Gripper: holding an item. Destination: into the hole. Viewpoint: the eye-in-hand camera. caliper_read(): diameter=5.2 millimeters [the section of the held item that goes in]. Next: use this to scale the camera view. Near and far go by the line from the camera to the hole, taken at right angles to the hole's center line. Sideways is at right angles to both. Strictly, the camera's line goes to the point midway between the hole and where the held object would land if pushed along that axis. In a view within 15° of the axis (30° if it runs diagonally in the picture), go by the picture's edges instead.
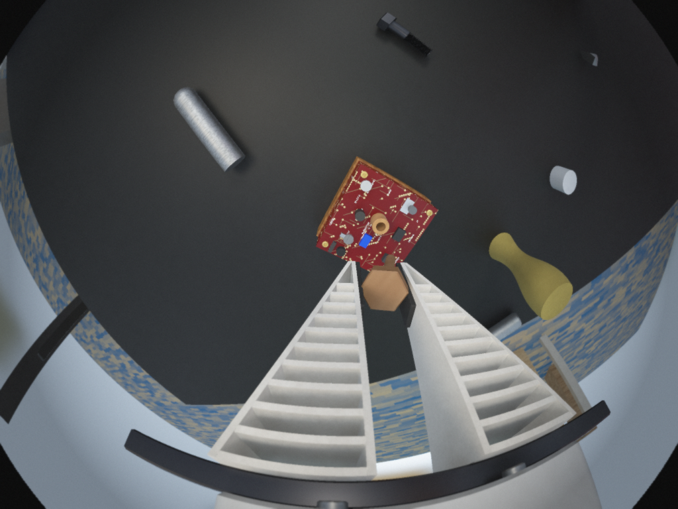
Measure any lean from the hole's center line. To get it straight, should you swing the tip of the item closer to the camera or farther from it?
closer
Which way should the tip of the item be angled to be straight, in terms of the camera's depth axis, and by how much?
Toward the camera, 17°
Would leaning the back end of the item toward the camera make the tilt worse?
Yes
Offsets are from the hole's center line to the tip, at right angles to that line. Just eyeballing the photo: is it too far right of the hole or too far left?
It's too far left.
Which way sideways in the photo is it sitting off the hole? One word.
left
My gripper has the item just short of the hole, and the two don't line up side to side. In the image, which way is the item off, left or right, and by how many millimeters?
Left, 1.1 mm
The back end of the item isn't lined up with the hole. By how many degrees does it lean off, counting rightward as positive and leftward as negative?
-8°
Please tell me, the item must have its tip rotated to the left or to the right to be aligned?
To the left.
